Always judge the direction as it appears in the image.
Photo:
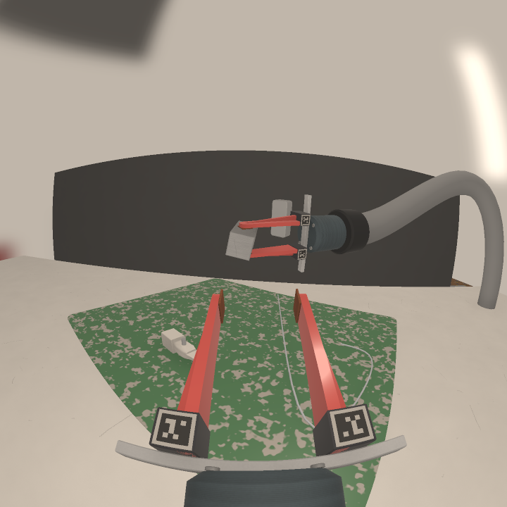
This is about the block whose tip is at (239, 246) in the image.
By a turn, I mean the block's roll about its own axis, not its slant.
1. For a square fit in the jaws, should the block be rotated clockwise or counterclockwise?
Counterclockwise
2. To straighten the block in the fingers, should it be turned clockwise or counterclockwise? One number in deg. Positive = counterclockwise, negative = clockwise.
11
